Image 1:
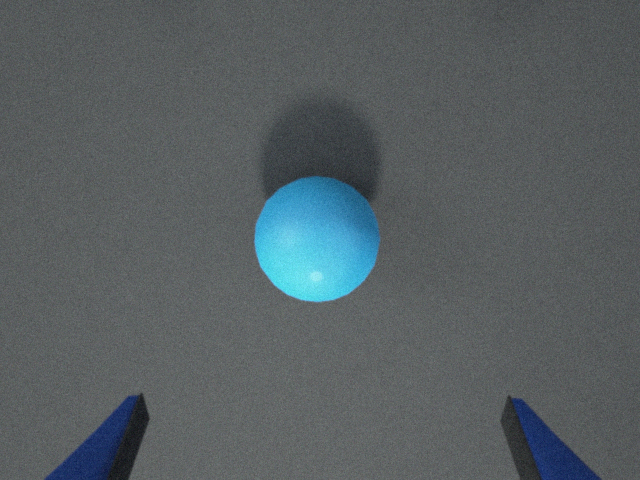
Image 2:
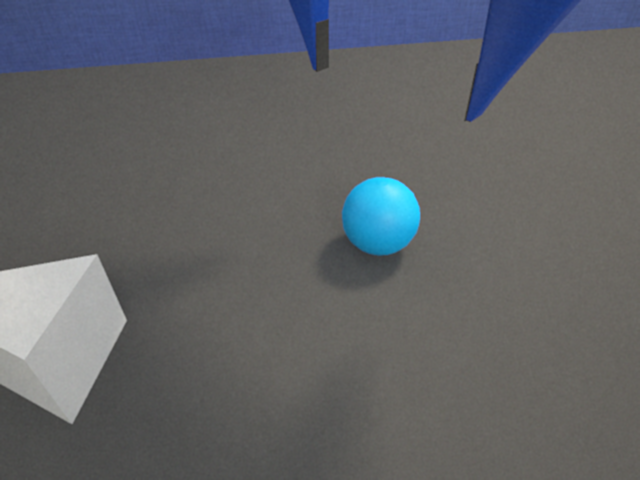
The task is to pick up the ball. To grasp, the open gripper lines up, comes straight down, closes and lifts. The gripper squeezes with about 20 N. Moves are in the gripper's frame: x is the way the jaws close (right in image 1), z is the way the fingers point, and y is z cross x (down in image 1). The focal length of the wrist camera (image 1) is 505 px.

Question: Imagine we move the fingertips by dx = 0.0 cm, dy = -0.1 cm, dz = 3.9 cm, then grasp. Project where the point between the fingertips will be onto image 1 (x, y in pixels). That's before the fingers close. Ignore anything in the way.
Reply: (323, 293)

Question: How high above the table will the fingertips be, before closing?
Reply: 5.0 cm

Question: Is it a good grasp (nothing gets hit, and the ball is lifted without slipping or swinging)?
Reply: No

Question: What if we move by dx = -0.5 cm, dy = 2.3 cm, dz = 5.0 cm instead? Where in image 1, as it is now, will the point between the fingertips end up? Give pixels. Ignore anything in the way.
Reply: (308, 330)

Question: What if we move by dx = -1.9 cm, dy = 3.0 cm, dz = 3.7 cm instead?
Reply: (265, 371)

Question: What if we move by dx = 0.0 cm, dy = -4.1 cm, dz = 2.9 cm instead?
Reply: (325, 184)
